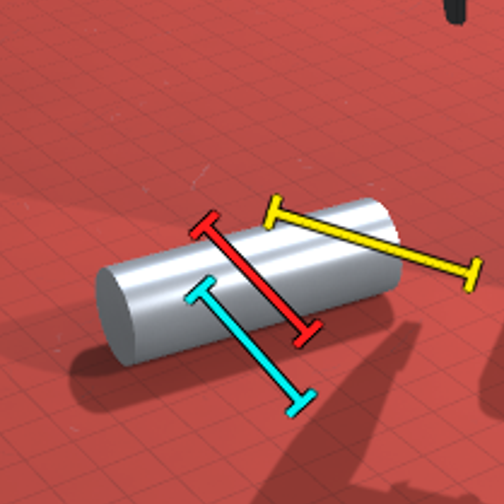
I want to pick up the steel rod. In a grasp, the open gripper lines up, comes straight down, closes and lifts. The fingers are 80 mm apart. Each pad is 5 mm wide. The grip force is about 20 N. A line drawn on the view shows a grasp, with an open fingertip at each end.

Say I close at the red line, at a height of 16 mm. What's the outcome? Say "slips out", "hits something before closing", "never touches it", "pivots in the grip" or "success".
success
